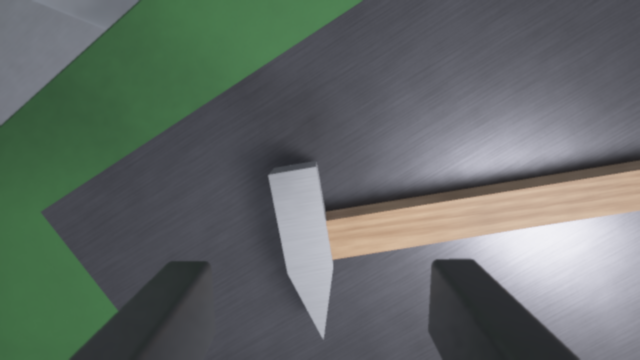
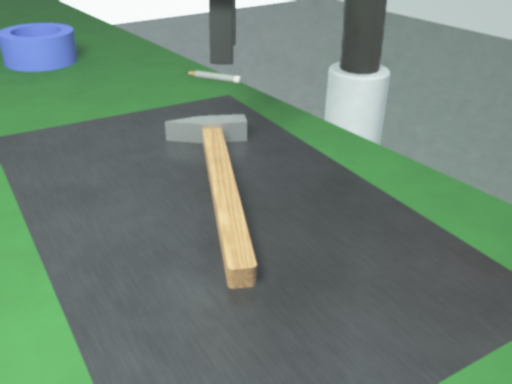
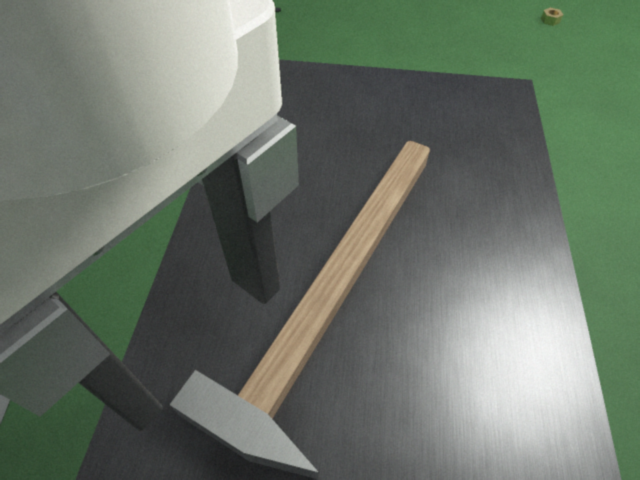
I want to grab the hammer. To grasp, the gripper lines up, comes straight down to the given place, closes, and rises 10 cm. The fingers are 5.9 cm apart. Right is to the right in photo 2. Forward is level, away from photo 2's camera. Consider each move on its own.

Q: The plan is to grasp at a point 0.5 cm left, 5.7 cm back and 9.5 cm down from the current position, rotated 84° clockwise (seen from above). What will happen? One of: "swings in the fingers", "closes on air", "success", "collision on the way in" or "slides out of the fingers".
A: success

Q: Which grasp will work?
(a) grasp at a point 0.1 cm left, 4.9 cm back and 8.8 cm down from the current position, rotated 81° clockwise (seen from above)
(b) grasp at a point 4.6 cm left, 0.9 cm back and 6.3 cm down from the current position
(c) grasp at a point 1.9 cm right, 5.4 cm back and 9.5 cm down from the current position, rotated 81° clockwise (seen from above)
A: (a)

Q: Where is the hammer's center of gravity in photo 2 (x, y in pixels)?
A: [215, 137]

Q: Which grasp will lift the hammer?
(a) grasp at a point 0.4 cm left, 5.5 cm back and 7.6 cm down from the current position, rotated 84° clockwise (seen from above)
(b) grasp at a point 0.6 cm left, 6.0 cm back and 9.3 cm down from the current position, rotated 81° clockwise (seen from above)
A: (b)

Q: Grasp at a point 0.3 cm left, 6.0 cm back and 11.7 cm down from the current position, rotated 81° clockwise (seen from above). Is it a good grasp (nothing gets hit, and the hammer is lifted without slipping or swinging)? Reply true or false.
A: false

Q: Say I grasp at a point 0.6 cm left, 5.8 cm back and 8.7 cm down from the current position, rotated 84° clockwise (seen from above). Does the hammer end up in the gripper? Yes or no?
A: Yes

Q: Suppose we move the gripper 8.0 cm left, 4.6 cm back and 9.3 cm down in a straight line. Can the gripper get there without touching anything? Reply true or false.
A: false

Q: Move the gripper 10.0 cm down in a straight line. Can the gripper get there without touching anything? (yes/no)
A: no

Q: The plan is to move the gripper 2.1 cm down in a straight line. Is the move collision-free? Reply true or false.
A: true

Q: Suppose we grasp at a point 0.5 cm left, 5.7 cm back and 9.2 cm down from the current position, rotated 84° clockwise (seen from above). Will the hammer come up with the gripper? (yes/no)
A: yes
